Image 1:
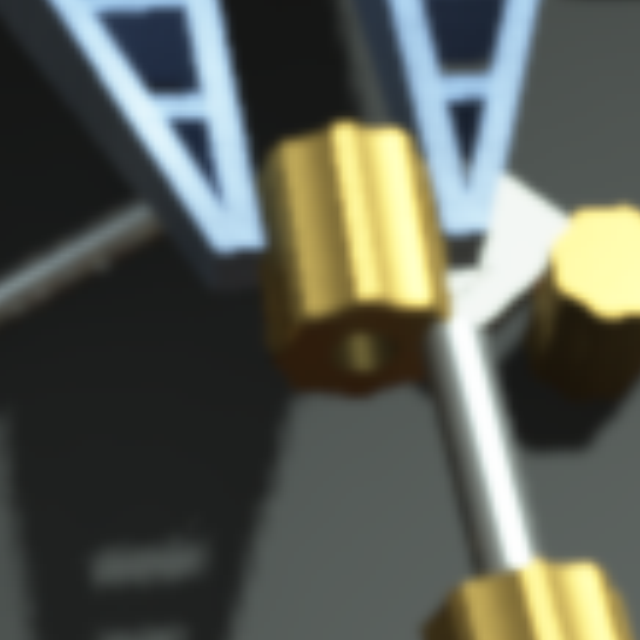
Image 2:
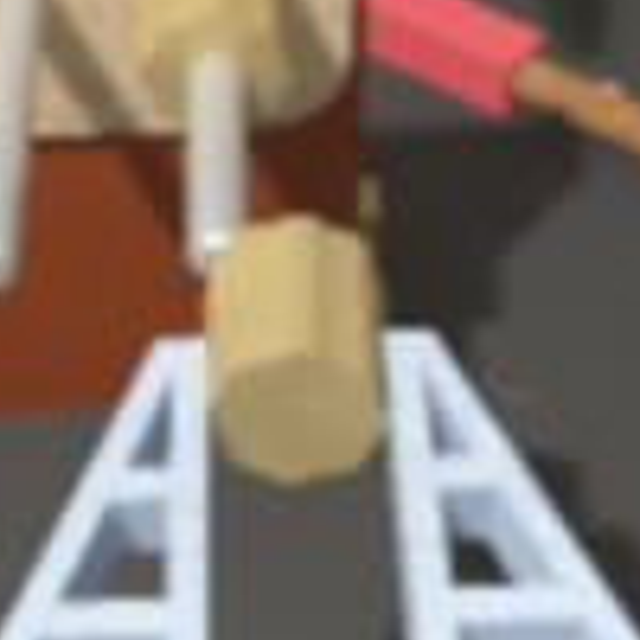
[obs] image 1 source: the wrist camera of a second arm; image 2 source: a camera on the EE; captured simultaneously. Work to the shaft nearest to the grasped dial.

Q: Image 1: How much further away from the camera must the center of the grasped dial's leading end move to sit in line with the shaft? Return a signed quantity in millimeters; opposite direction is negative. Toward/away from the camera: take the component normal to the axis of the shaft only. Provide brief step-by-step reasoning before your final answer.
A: Image 1: leading end at (364, 352), shaft at (451, 337)
Image 2: leading end at (295, 281), shaft at (218, 260)
Let g be the gap along the axis, d the offset away from image 1's camera, and s the offset to the right in image 1
s ≈ -7.3 mm
In image 1 it looks 0.6 mm out along the axis: 0.82 g - 0.57 d - 0.01 s = 0.6
In image 2 it looks 2.0 mm out along the axis: 0.71 g + 0.68 d - 0.18 s = 2.0
Solving: g = 0.8 mm, d = 0.2 mm
Final answer: -0.2

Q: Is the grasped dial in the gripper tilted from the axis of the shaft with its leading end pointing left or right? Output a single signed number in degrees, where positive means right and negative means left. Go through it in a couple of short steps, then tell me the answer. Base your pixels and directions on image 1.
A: Leading end at (364, 352)
10 mm back along its center line: (349, 253)
If it were straight, that would be at (343, 259)
The difference has a component of 7.0 px right
At about 11.71 px/mm, that's 7.0 / 11.71 = 0.6 mm
Its tail end leans asin(0.6 / 10) = 3° that way, so its leading end points left
Final answer: -3
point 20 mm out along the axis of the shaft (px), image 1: (406, 153)
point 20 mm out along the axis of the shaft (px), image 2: (221, 430)
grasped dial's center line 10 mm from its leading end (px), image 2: (295, 356)
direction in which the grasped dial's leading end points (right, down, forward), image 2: [0.01, -0.65, 0.76]
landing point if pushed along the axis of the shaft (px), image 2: (294, 275)
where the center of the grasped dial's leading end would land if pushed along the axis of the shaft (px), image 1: (366, 359)

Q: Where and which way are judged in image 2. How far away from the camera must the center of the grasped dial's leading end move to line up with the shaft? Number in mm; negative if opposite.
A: -2.3
